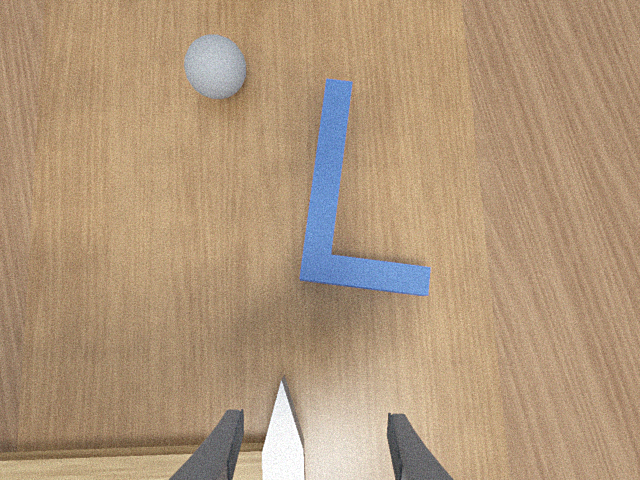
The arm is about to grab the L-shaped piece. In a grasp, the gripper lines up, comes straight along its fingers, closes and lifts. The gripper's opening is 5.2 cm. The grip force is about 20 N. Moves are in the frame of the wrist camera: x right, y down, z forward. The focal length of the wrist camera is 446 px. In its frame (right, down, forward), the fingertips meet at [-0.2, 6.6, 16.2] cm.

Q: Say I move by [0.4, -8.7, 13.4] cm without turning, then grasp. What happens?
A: It's held firmly, and lifts cleanly.
